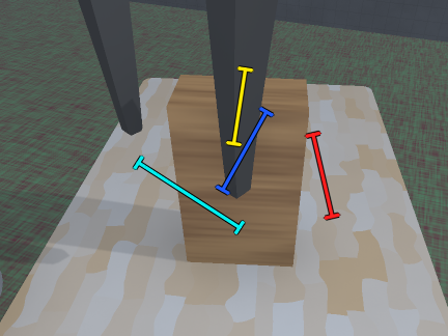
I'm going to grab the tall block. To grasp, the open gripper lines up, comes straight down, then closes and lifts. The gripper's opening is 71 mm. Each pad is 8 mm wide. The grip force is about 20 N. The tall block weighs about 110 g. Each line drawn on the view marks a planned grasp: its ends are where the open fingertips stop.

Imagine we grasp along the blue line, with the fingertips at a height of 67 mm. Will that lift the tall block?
Yes
